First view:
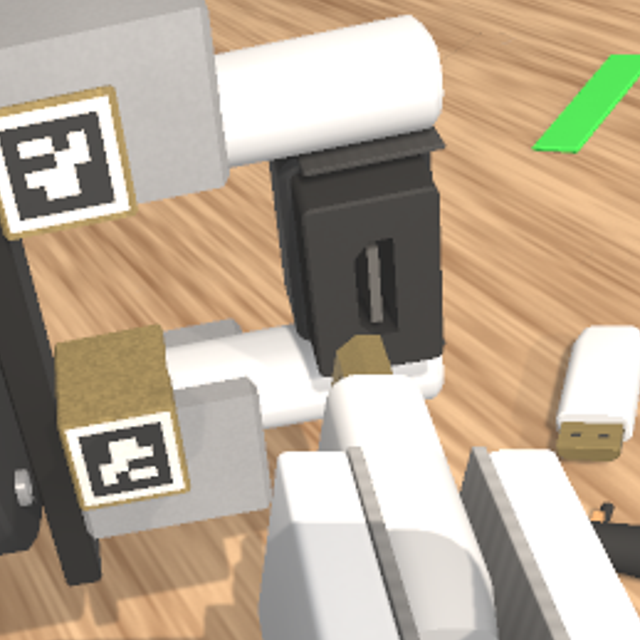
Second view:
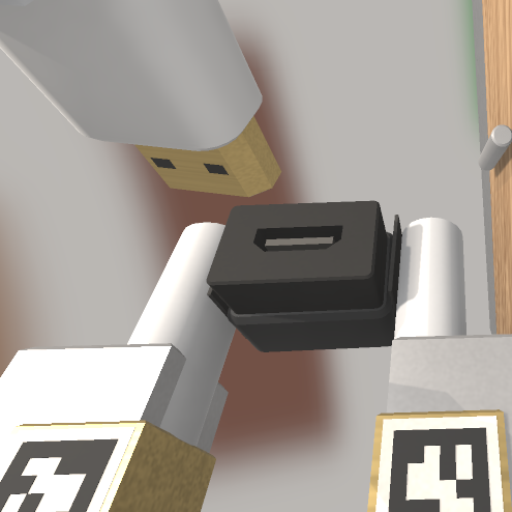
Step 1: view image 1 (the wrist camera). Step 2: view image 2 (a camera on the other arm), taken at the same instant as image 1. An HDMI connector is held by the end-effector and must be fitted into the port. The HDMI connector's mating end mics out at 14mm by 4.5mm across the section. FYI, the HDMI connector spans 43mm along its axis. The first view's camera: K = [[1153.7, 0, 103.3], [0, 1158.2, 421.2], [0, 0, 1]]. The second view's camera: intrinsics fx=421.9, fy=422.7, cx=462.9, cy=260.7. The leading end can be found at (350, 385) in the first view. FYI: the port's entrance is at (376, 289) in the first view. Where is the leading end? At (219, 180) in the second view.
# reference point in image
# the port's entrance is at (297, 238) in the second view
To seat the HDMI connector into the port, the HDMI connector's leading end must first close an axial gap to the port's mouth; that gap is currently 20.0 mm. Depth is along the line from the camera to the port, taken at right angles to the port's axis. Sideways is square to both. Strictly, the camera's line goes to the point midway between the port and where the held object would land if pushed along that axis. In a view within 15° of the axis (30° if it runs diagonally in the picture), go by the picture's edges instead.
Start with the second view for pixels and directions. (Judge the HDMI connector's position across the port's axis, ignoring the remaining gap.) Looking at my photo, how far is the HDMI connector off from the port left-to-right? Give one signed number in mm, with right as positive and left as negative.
-5.1 mm
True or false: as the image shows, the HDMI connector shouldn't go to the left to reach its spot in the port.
True
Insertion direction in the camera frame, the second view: [0.00, 0.57, 0.82]
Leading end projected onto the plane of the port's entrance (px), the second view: (279, 273)
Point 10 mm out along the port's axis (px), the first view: (393, 335)
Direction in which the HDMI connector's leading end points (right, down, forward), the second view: [0.02, 0.57, 0.82]
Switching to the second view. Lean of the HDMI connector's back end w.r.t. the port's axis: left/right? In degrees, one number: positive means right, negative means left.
-1
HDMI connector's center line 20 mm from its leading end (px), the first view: (385, 504)
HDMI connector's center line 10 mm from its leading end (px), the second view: (169, 107)
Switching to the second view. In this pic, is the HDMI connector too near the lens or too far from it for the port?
Too near
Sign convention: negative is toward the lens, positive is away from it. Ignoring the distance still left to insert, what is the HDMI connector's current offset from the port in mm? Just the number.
-4.9
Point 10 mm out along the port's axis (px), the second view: (276, 196)
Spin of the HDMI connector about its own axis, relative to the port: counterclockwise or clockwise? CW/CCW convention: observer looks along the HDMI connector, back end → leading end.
Clockwise
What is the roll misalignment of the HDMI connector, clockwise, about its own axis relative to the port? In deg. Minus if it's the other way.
+12
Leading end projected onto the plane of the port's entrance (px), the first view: (321, 288)
